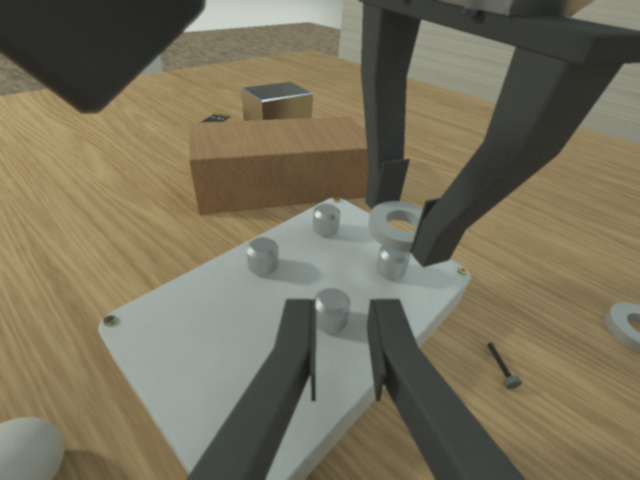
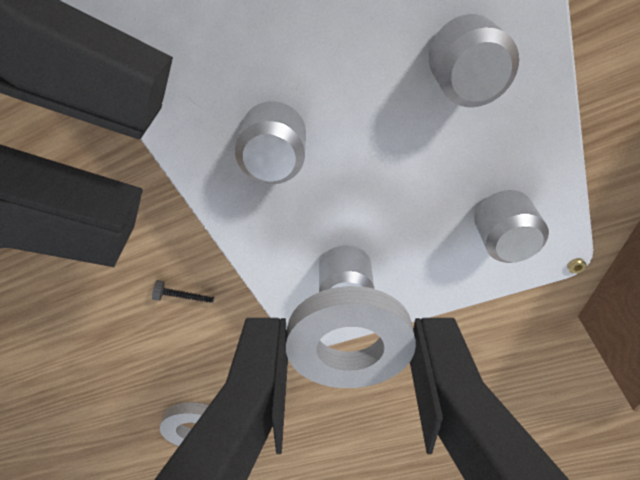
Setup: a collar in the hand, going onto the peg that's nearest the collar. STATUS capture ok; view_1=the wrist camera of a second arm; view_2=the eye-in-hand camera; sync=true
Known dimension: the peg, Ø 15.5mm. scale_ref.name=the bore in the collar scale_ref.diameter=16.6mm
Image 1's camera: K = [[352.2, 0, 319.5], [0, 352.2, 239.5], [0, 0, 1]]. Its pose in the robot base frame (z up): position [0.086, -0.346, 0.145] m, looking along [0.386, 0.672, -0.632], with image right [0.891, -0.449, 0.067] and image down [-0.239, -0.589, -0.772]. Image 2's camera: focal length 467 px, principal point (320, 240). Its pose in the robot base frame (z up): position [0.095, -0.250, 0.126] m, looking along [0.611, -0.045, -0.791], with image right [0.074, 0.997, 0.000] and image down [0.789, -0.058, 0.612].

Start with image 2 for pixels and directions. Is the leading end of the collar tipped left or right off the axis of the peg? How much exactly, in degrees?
0°
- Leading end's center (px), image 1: (400, 230)
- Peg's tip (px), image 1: (395, 249)
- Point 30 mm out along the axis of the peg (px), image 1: (409, 198)
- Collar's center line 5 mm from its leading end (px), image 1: (403, 222)
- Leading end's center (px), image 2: (349, 330)
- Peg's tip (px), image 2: (347, 297)
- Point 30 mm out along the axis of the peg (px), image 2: (353, 392)
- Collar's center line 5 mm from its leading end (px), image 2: (350, 346)
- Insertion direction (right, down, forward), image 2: [0.00, -0.61, 0.79]
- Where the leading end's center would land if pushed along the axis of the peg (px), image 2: (347, 297)
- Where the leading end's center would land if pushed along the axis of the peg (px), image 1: (395, 249)
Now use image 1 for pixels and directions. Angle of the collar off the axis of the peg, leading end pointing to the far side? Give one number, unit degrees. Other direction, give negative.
0
